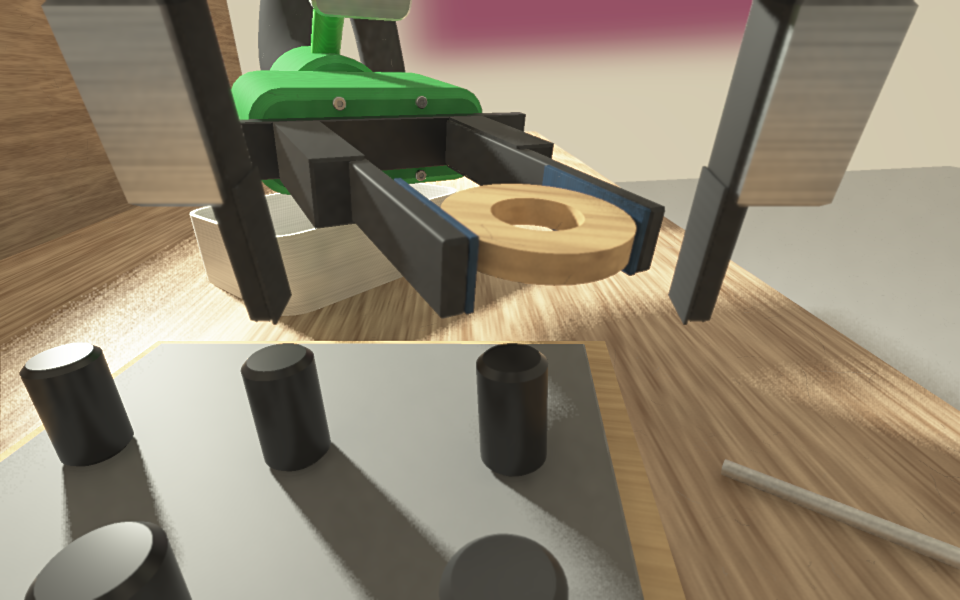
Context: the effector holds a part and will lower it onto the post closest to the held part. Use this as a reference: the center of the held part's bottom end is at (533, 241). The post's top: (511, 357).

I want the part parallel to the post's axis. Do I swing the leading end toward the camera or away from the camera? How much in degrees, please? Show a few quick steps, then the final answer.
Leading end at (533, 241)
10 mm back along its center line: (538, 204)
If it were straight, that would be at (533, 202)
The difference has a component of 0.9 px toward the camera
At about 0.93 px/mm, that's 0.9 / 0.93 = 1.0 mm
Its top leans asin(1.0 / 10) = 6° that way, so its leading end points away from the camera
So: toward, 6 degrees
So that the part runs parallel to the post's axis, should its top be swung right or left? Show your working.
Leading end at (533, 241)
10 mm back along its center line: (538, 204)
If it were straight, that would be at (533, 202)
The difference has a component of 4.8 px right
At about 4.11 px/mm, that's 4.8 / 4.11 = 1.2 mm
Its top leans asin(1.2 / 10) = 7° that way, so its leading end points left
So: left
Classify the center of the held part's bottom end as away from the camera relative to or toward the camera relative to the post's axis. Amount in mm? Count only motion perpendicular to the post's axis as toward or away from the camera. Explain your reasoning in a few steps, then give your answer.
Leading end at (533, 241), post at (511, 357)
Gap along the axis ≈ 34.6 mm
Pushed straight on, it lands at (533, 360)
Its miss has a component of 3.3 px toward the camera
Scale that way ≈ 1.79 px/mm
Offset = 3.3 / 1.79 = 1.8 mm
So: toward, 1.8 mm
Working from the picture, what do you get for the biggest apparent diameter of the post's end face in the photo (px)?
59 px
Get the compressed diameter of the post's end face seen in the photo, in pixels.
29 px
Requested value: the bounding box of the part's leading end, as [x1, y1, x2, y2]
[439, 209, 628, 286]
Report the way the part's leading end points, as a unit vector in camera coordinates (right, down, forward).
[-0.07, 0.87, 0.49]
